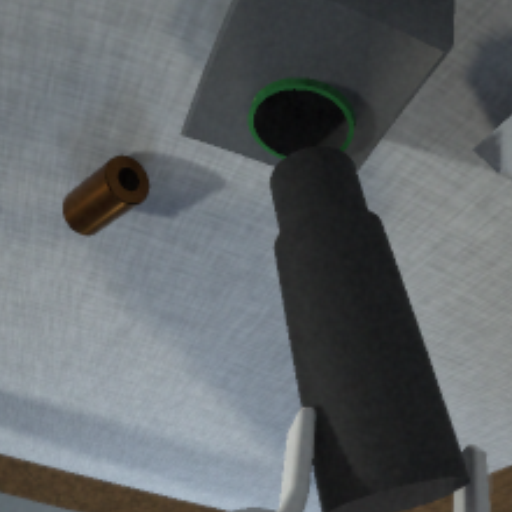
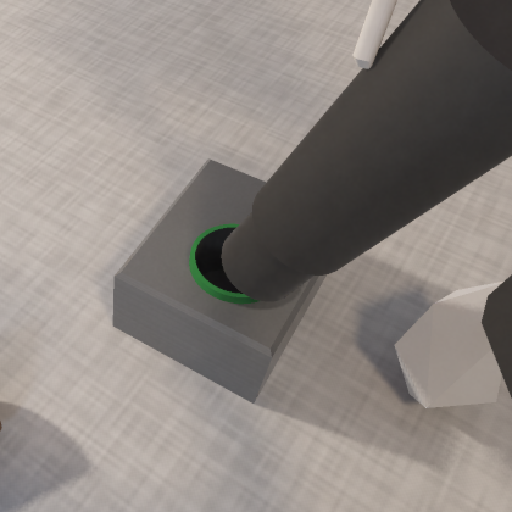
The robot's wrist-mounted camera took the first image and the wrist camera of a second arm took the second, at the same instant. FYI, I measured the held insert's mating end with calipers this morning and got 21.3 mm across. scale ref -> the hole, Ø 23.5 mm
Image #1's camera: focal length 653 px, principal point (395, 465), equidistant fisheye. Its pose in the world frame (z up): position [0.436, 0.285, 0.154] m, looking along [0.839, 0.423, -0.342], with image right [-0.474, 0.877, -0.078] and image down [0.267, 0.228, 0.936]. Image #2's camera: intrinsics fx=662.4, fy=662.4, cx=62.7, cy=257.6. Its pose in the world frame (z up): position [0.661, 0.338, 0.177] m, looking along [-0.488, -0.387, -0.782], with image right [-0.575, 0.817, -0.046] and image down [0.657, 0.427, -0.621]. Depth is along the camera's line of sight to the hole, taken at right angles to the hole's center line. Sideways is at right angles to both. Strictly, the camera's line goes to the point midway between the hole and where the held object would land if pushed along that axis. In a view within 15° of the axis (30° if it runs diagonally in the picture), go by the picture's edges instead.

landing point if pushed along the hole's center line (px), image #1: (316, 151)
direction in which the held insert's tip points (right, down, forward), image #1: [-0.25, -0.94, 0.21]
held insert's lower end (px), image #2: (257, 265)
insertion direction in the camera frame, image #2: [0.05, 0.62, 0.78]
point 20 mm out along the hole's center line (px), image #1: (285, 182)
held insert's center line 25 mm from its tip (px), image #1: (333, 256)
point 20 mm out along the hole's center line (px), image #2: (250, 210)
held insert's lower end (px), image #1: (311, 173)
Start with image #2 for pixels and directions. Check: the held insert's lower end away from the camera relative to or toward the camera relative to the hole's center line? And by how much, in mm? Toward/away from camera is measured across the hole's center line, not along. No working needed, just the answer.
toward, 7.5 mm
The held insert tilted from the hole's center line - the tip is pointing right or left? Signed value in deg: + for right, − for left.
-20
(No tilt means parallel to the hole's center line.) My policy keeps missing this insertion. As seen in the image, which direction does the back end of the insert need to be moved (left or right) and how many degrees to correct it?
Left, 20 degrees
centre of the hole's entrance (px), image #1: (300, 126)
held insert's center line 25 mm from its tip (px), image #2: (313, 215)
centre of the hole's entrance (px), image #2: (237, 259)
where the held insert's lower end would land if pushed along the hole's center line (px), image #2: (251, 284)
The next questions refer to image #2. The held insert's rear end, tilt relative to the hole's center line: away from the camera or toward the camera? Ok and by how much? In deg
toward, 2°
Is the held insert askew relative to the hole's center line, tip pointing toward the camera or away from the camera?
away
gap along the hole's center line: 8.3 mm
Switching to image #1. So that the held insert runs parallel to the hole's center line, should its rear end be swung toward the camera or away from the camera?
toward
